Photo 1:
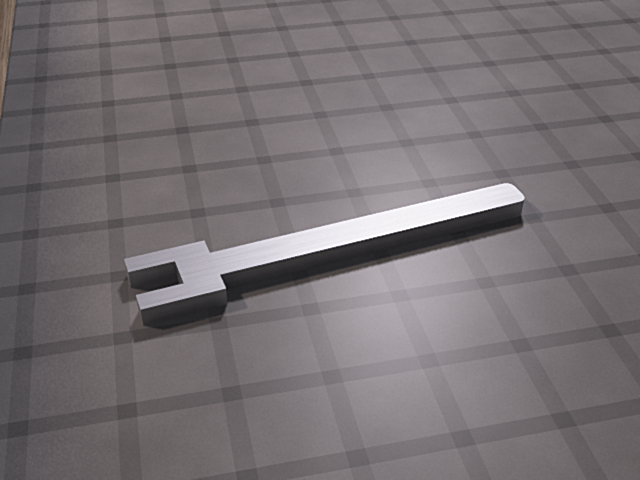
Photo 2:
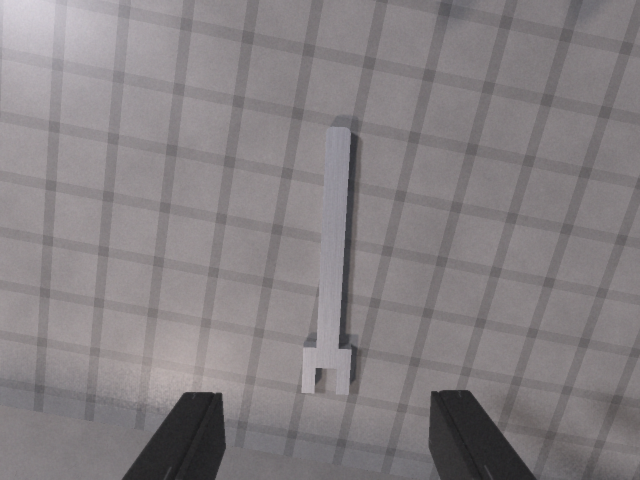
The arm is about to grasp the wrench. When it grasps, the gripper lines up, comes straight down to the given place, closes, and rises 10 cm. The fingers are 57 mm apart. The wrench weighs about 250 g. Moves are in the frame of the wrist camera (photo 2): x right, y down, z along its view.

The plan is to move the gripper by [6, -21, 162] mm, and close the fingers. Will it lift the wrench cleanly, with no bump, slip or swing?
Yes.
